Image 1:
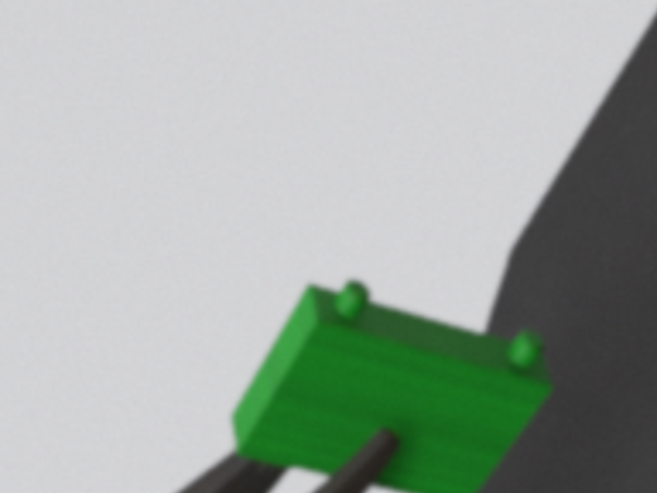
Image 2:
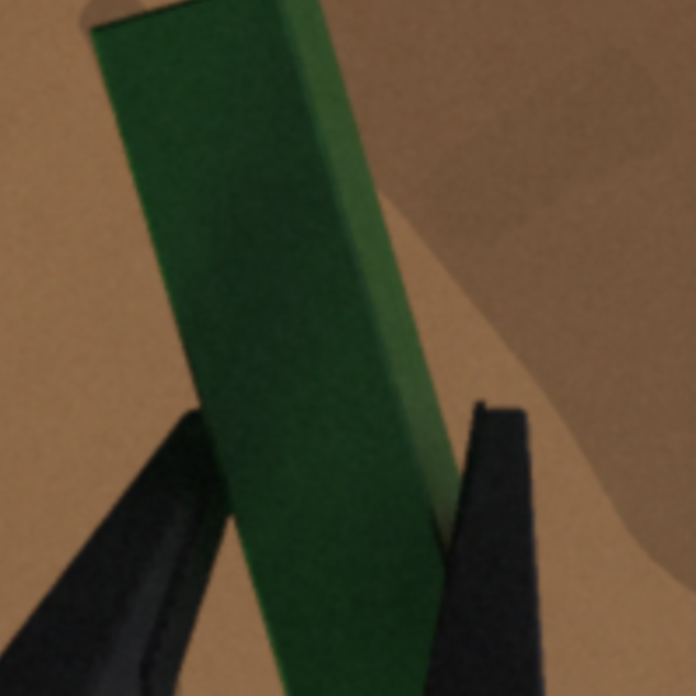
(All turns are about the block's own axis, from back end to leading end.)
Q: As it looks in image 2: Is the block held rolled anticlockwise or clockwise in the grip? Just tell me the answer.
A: anticlockwise

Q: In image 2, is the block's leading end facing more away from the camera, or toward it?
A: away

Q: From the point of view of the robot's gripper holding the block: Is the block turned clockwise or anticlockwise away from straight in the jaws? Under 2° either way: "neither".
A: anticlockwise

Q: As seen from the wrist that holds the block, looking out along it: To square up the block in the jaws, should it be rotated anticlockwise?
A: no

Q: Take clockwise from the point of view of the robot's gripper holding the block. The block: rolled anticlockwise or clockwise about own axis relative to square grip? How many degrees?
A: anticlockwise, 16.7°
